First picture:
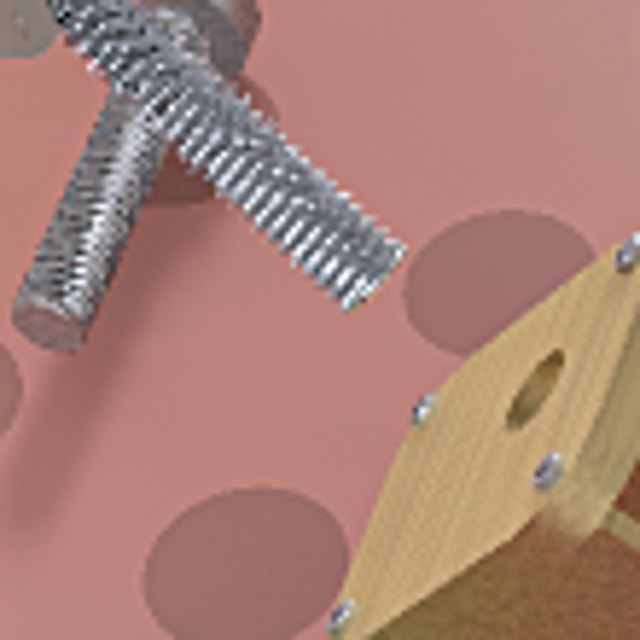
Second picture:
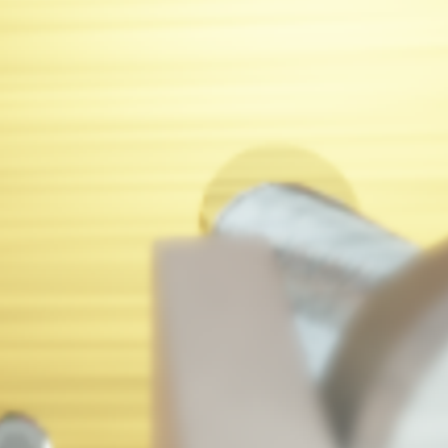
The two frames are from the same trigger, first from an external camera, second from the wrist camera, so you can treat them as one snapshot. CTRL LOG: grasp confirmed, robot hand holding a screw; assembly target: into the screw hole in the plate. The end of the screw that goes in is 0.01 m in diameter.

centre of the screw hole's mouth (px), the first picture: (534, 391)
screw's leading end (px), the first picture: (377, 282)
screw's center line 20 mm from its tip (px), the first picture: (233, 146)
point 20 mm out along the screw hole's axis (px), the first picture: (379, 289)
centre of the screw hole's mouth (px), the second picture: (281, 226)
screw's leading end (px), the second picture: (286, 268)
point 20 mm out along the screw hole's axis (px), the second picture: (275, 268)
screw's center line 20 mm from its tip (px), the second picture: (365, 330)
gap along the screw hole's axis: 20.4 mm
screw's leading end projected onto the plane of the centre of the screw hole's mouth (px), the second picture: (291, 224)
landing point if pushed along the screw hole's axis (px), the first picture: (535, 387)

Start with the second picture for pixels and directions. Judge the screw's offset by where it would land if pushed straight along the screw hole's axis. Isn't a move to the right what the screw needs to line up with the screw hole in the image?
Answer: No

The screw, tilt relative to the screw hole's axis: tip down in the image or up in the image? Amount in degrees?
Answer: 0.5° up

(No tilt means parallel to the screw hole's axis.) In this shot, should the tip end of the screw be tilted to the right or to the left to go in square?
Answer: It should be tilted to the right.

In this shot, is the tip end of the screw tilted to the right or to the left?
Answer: It's tilted to the left.

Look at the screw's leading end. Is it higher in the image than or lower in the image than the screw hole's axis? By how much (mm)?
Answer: 0.1 mm higher
